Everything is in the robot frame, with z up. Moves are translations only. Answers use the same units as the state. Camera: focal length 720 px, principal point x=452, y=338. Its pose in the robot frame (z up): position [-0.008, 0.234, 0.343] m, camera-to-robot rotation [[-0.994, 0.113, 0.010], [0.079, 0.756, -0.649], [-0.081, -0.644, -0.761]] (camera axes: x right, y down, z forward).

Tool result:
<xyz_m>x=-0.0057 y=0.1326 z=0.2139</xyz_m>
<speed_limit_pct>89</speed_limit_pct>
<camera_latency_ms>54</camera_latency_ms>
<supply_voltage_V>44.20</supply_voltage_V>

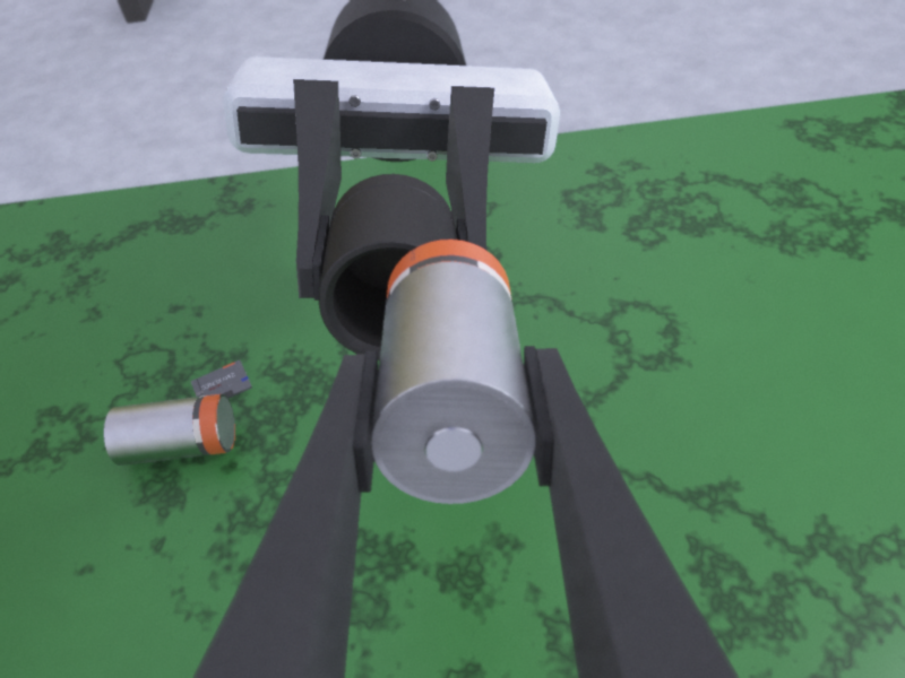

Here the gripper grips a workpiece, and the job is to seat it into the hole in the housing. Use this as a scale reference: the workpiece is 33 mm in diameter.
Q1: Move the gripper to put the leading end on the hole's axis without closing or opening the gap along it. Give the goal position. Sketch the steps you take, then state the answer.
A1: Now at x=-0.0057 y=0.1326 z=0.2139
Move by x=0.0164 y=0.0015 z=-0.0065
x: -0.0057 + 0.0164 = 0.0107
y: 0.1326 + 0.0015 = 0.1341
z: 0.2139 - 0.0065 = 0.2074
=> x=0.0107 y=0.1341 z=0.2074
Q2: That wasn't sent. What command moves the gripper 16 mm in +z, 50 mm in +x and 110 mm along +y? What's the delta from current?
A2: x=0.0500 y=0.1100 z=0.0160
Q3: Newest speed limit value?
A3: 89%
